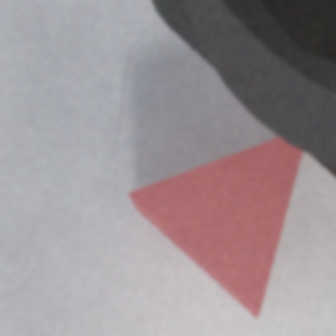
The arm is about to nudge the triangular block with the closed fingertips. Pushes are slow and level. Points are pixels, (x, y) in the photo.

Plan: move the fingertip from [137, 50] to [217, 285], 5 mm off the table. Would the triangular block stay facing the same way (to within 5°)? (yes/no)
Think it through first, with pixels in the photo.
In the photo, it goes mostly down.
The center of mass is at [232, 218]. Projected to the push's height, it's at [232, 223].
The push's line passes left of the center of mass.
Pushing down, left of the center of mass, turns it counterclockwise.
Answer: no
